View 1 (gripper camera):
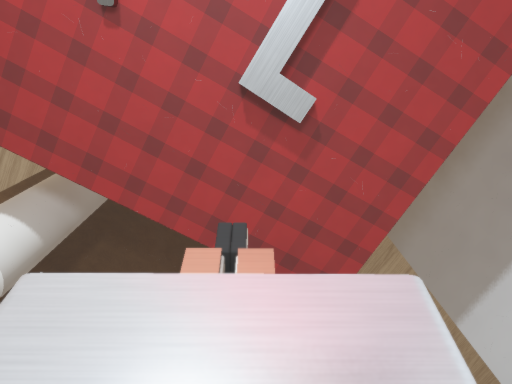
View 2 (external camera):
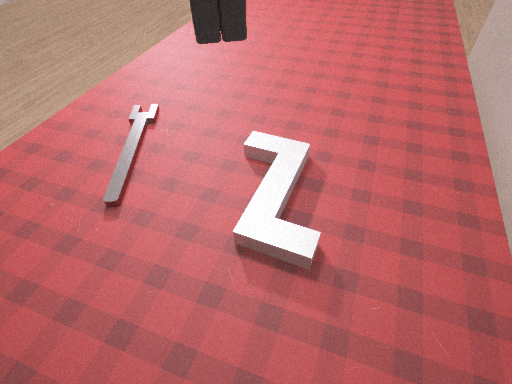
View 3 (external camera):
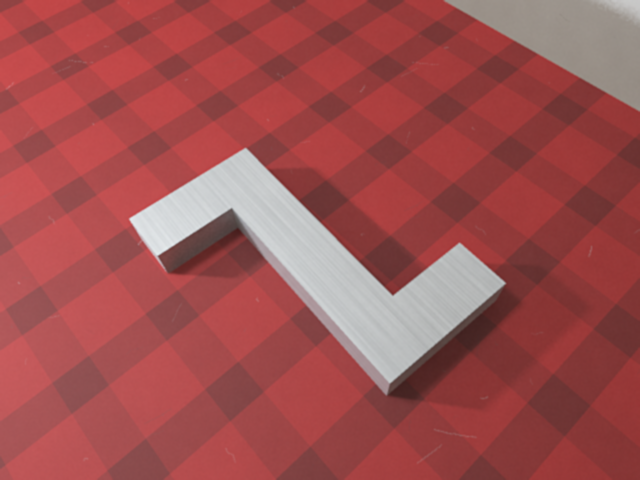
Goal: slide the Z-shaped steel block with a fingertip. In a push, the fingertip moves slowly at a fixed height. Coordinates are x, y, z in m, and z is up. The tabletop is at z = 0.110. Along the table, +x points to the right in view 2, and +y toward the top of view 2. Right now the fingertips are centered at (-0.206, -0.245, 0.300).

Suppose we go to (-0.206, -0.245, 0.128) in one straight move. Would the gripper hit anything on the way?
No.
